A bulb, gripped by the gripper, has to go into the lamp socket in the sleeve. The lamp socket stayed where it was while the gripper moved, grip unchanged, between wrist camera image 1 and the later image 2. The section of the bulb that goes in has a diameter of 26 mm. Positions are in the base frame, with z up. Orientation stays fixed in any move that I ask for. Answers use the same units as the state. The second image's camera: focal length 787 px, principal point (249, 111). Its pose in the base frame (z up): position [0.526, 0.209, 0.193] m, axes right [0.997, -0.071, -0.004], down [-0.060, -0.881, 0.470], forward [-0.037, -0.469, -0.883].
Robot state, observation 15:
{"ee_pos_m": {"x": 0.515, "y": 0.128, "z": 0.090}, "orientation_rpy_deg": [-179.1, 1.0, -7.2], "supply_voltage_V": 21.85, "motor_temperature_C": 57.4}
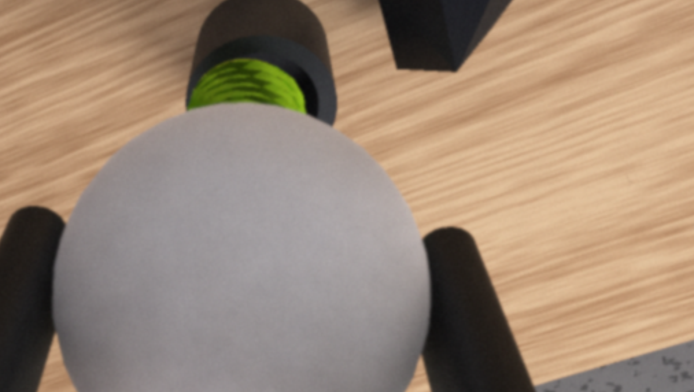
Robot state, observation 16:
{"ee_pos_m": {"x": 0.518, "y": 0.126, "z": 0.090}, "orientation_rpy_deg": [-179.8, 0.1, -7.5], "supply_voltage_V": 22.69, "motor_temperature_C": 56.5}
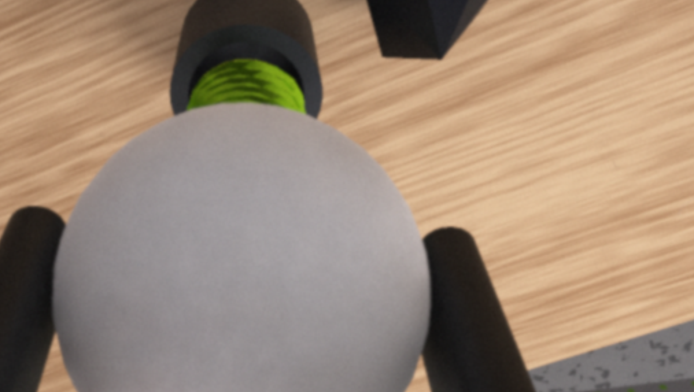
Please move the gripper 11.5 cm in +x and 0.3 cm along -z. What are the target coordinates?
{"x": 0.633, "y": 0.126, "z": 0.087}
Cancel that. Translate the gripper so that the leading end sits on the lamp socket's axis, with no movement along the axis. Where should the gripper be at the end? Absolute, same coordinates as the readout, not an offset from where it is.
{"x": 0.518, "y": 0.126, "z": 0.090}
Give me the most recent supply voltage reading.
22.69 V
